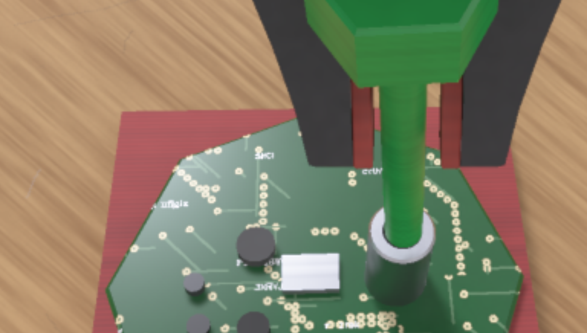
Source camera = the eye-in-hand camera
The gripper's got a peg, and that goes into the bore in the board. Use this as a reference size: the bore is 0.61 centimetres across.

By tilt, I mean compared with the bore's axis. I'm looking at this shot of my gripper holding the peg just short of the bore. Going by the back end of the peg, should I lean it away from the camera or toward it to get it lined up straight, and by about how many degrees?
Away from the camera, 2°
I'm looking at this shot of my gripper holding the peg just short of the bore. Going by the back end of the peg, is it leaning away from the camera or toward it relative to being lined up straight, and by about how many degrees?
Toward the camera, 2°
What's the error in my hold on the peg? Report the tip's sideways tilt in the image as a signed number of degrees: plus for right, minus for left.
4°
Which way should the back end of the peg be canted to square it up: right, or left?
It should be canted right.
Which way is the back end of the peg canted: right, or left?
It's canted left.
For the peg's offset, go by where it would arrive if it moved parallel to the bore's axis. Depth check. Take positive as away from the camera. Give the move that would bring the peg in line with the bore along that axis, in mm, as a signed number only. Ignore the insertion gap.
+3
